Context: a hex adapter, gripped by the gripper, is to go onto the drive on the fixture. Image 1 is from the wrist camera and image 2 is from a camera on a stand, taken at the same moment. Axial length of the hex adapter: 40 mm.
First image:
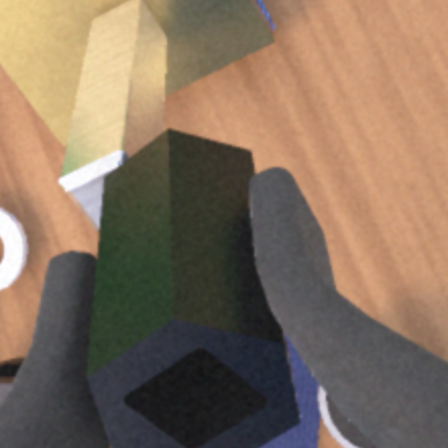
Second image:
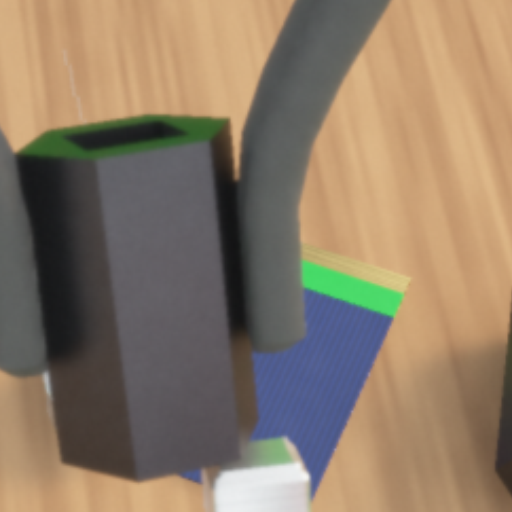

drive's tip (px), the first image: (109, 198)
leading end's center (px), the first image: (185, 197)
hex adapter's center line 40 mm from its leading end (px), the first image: (196, 399)
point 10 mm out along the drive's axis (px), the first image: (104, 238)
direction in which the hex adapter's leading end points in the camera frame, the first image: [-0.03, -0.46, 0.88]
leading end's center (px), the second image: (161, 443)
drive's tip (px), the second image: (252, 454)
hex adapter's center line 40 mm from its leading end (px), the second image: (124, 137)
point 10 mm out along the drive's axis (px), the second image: (247, 382)
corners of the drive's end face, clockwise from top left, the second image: (207, 445), (285, 435), (300, 465), (218, 474)
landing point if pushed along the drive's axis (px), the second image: (162, 450)
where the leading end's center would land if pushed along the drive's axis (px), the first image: (185, 193)

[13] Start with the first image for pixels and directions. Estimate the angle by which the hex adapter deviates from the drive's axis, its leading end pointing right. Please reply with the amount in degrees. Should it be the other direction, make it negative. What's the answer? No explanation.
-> -1.6

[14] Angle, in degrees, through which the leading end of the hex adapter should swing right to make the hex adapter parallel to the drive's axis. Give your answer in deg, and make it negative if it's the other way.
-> 1.6

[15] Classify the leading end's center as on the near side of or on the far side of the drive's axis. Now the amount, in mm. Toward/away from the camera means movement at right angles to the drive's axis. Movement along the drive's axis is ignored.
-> near side, 1.8 mm

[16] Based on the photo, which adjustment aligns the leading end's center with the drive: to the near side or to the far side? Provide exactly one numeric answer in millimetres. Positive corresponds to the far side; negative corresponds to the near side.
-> 1.8

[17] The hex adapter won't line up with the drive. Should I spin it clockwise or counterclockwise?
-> Spin it 11.6° clockwise.

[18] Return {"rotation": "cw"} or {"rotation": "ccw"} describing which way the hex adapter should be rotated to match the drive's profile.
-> {"rotation": "cw"}
